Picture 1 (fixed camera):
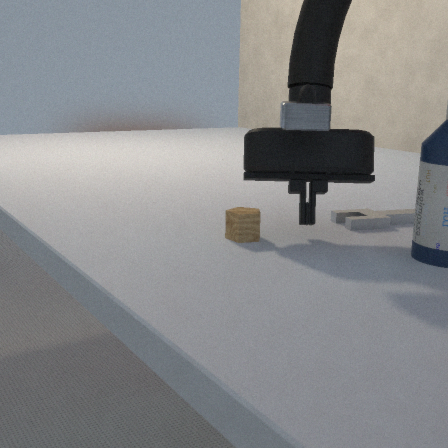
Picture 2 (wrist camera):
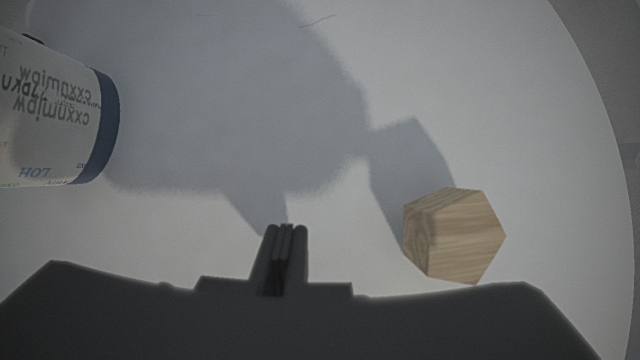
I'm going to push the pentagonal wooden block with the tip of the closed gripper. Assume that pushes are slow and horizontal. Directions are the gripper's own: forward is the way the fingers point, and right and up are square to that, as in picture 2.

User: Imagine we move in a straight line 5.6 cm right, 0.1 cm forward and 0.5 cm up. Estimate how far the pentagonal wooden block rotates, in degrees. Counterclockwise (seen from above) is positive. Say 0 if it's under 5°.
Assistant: 0

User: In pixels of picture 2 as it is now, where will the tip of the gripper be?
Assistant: (439, 234)

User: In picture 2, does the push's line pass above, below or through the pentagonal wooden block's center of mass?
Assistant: Through it

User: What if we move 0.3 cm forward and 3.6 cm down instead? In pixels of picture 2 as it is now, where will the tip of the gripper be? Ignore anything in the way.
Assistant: (293, 314)

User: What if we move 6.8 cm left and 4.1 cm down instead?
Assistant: (157, 309)
